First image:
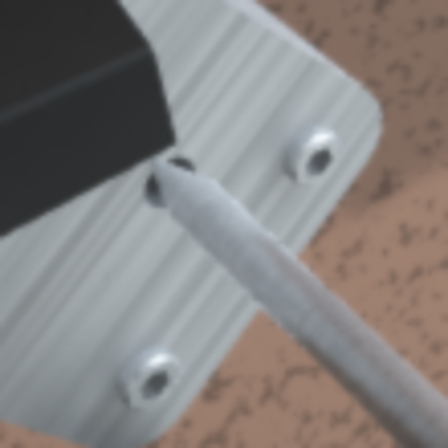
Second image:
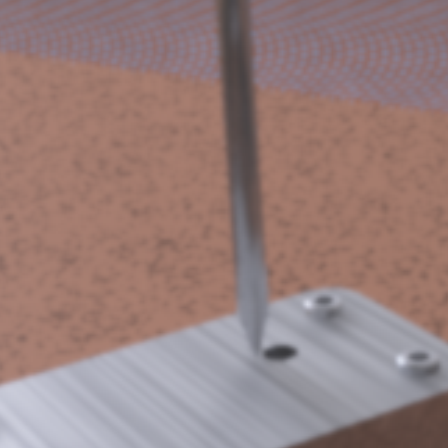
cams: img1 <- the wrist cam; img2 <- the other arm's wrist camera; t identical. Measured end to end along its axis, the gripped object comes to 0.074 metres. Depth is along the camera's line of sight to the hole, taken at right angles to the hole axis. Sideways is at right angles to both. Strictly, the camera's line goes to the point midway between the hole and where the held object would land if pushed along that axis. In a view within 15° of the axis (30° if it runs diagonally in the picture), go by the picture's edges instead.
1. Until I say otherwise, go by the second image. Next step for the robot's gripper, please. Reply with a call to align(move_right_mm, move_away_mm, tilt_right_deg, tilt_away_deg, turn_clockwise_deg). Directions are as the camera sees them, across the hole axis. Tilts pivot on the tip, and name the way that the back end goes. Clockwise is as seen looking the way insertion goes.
align(2.5, 0.6, 0, 0, 0)

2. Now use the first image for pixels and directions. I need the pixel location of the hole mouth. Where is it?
[169, 182]

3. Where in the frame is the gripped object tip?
[153, 161]

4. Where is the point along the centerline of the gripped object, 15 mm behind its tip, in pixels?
[289, 293]

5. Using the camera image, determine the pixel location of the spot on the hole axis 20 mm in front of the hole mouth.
[356, 359]

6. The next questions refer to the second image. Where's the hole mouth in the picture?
[280, 352]

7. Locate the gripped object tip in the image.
[255, 355]

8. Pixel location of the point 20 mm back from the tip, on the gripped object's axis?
[243, 168]

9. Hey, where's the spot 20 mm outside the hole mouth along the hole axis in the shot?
[267, 166]

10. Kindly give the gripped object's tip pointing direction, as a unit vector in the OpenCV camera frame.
[0.06, 0.88, 0.46]

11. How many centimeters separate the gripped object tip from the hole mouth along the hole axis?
0.0 cm

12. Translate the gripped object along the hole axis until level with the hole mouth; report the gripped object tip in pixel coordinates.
[256, 356]

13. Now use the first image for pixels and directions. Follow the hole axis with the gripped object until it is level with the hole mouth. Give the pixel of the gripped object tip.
[152, 160]

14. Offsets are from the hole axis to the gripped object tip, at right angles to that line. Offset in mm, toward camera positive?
3 mm

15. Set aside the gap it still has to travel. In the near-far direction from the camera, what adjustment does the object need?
Move it farther from the camera.

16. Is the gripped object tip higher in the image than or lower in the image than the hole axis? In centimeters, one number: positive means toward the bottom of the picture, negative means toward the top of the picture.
0.0
